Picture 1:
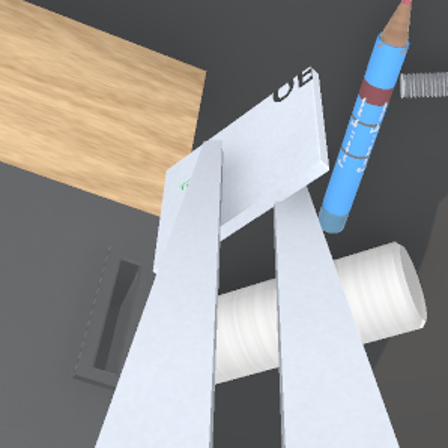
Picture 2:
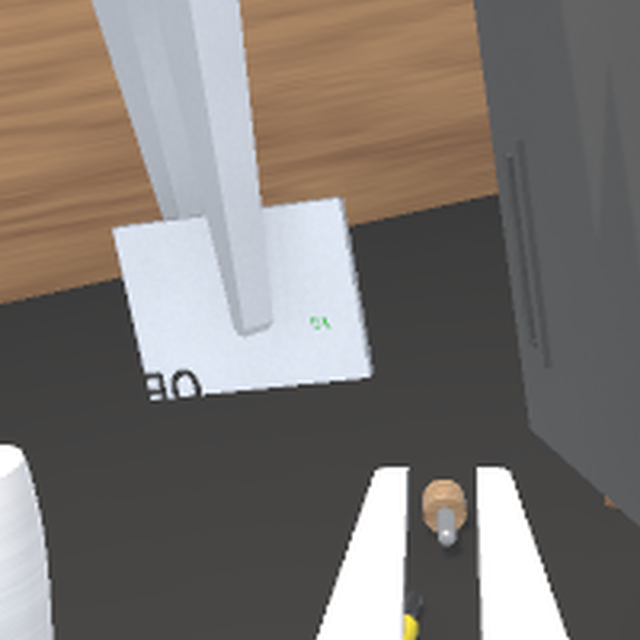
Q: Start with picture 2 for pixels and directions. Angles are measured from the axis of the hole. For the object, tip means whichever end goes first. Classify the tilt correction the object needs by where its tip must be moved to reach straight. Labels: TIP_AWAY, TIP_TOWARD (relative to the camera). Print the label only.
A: TIP_AWAY

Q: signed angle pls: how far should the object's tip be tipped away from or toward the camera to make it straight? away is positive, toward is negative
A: +25°

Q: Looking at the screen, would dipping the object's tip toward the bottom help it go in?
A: No
